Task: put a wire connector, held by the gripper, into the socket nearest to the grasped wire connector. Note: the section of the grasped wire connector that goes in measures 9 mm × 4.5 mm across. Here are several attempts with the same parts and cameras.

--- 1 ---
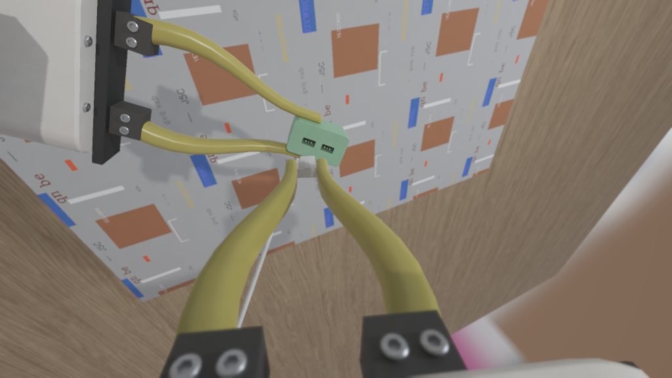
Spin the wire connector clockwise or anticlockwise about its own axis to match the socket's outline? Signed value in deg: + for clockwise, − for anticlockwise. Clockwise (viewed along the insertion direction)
+21.4

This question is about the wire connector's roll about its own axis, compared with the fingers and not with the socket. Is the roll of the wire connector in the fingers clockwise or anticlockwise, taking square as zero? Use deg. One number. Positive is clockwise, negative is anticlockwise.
0.0

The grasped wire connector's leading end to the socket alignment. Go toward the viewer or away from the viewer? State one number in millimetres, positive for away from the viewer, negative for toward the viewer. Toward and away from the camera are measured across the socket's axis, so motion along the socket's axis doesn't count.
-3.2

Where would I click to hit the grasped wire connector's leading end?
(307, 159)

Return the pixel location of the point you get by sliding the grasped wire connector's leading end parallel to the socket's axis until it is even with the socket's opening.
(307, 147)

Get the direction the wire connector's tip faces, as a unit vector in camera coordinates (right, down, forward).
[-0.08, -0.44, 0.89]

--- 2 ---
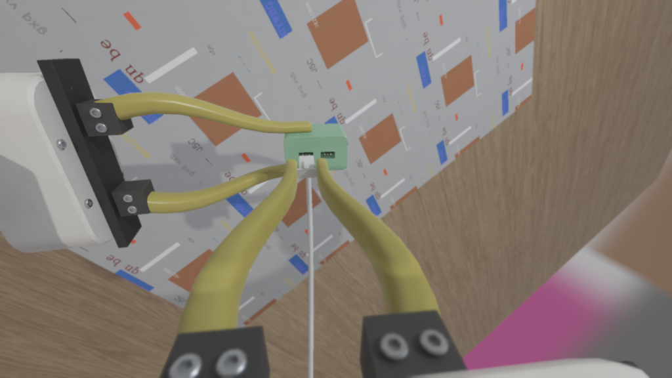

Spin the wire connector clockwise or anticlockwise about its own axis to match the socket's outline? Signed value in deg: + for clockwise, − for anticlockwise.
0.0

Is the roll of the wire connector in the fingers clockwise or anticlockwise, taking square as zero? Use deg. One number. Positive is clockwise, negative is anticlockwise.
0.0

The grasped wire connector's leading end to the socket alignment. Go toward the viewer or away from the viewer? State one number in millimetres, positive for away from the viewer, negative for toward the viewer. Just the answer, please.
0.0

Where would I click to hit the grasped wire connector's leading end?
(306, 159)

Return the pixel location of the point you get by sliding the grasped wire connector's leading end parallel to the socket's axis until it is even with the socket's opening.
(306, 155)

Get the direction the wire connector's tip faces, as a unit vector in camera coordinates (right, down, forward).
[-0.11, -0.45, 0.89]

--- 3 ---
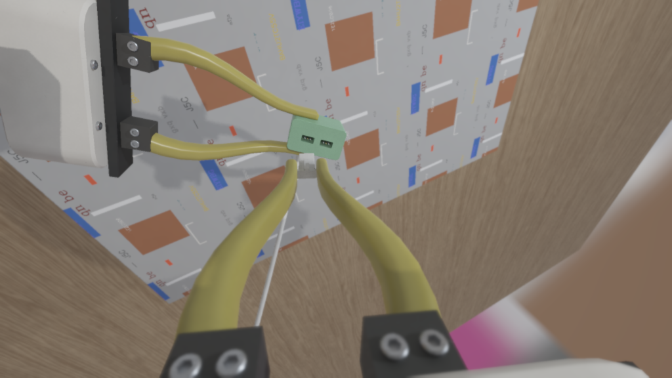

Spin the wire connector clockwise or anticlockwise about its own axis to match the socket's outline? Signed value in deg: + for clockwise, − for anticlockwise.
+16.0

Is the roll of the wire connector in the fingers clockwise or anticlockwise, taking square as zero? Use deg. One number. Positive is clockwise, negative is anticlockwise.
0.0

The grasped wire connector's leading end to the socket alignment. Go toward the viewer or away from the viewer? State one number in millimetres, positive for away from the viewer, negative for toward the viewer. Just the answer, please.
-0.4

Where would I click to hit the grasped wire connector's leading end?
(306, 156)

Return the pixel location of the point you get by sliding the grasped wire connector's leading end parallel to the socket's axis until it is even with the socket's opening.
(306, 140)

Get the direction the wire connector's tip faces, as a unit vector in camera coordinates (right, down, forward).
[-0.10, -0.54, 0.84]

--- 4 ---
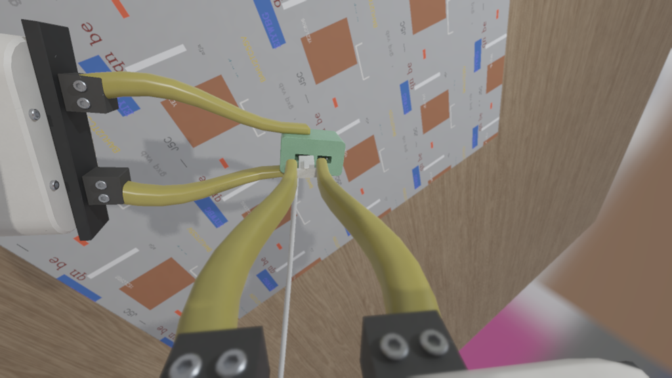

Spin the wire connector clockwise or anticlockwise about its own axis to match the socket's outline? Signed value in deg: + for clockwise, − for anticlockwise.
+7.3

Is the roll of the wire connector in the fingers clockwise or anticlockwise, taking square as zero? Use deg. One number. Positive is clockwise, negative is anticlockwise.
0.0

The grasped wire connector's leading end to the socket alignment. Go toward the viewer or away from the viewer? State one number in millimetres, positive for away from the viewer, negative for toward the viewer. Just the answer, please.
-0.6

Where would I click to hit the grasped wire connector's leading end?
(306, 159)

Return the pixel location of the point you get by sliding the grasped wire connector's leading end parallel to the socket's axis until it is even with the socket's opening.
(306, 158)

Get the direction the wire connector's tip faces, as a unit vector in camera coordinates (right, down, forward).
[-0.11, -0.45, 0.89]

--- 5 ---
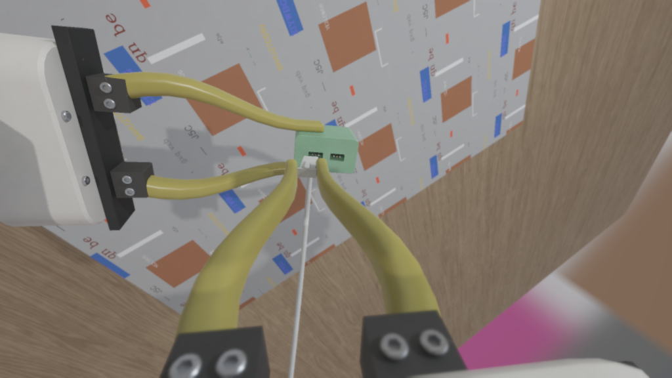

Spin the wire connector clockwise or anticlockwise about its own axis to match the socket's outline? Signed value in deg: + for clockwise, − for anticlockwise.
+3.3

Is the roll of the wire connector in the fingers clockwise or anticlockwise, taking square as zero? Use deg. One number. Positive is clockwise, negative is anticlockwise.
+3.4

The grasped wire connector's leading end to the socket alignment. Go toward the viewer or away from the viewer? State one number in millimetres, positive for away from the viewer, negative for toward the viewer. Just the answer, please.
-0.6

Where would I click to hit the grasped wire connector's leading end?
(310, 159)

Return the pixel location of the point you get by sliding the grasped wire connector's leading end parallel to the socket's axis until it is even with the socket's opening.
(310, 157)

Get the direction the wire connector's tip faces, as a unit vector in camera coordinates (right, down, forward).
[0.02, -0.43, 0.90]

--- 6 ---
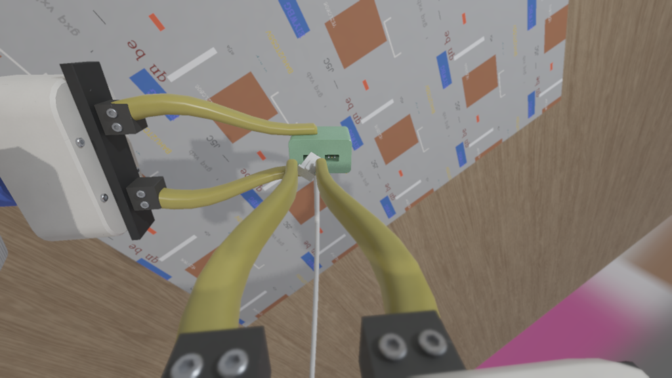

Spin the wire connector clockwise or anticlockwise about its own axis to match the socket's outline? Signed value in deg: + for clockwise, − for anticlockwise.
-29.1

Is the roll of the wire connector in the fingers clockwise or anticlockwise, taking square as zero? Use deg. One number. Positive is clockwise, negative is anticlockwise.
+28.8

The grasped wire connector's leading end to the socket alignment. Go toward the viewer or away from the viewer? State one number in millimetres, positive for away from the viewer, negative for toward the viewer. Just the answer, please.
+3.1

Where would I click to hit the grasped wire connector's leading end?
(315, 158)

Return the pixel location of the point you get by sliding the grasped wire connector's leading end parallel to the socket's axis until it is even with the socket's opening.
(316, 154)

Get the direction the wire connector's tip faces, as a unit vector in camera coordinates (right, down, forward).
[0.20, -0.47, 0.86]

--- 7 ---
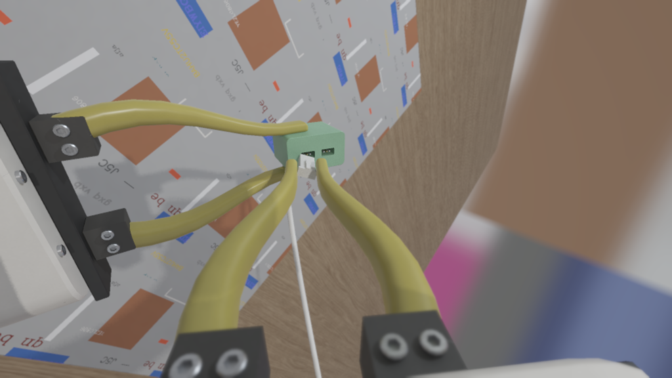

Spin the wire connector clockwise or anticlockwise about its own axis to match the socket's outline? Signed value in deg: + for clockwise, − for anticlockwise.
-18.2

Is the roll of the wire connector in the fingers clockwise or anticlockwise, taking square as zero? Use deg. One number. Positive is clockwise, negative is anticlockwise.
+18.2

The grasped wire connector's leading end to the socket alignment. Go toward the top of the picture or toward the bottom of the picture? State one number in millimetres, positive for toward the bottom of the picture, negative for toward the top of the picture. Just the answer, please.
-0.7

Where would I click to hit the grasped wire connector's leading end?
(306, 159)

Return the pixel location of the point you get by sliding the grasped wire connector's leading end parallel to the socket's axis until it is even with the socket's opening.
(304, 157)

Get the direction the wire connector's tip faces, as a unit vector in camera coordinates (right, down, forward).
[-0.11, -0.45, 0.89]
